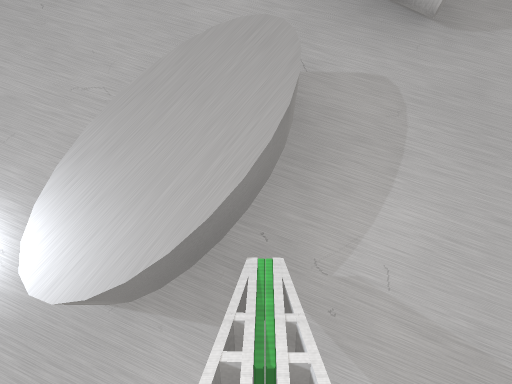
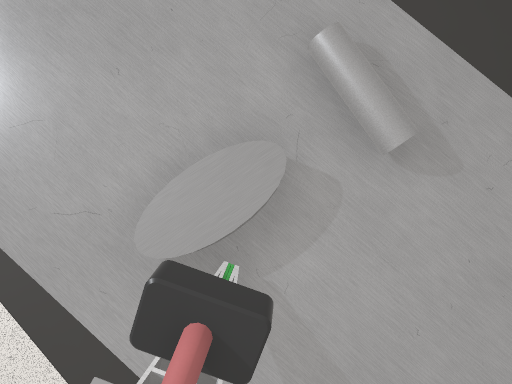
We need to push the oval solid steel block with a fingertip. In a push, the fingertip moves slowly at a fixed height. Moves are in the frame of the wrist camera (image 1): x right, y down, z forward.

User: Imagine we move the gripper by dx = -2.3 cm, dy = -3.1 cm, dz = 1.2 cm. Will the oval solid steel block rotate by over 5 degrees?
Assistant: No
